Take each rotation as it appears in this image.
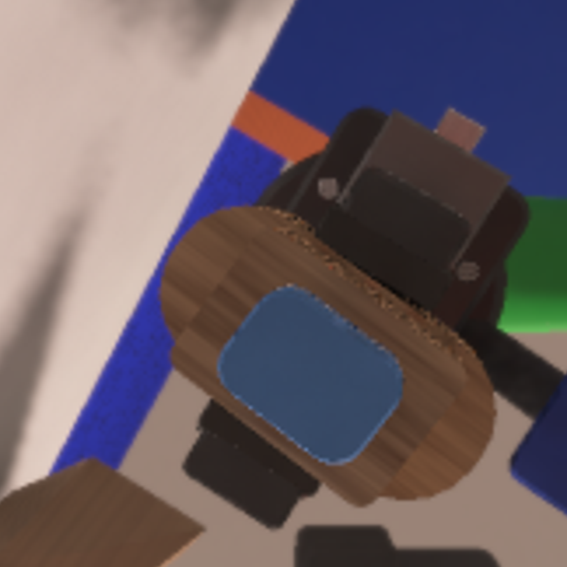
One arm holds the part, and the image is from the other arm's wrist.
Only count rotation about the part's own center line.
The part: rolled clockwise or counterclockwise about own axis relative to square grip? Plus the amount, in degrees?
Clockwise, 5.1°
